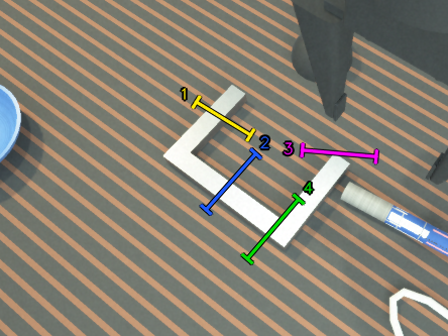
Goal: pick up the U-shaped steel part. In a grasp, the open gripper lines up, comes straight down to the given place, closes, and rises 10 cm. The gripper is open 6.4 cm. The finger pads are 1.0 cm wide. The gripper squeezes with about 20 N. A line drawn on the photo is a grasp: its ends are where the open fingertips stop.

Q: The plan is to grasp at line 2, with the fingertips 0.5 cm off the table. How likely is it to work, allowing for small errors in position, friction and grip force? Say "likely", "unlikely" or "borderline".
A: likely
